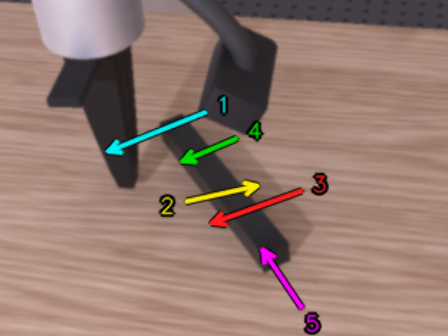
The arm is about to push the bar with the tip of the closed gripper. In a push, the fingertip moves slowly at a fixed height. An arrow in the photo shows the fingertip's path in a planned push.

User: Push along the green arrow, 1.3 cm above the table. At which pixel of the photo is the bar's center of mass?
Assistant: (219, 186)

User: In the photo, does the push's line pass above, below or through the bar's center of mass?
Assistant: Above it

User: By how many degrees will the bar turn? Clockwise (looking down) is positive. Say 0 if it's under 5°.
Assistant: -21
